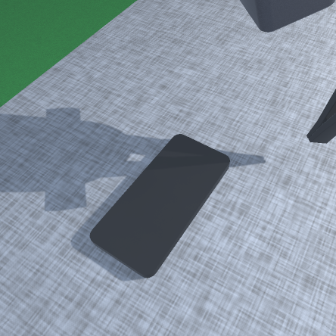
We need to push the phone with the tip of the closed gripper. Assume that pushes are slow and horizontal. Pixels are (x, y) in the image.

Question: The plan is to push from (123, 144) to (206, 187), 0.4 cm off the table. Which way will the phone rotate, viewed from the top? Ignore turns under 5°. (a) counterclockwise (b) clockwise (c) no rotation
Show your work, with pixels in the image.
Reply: In the image, it goes mostly right.
The center of mass is at (165, 196).
The push's line passes above the center of mass.
Pushing right, above the center of mass, turns it clockwise.
Answer: b
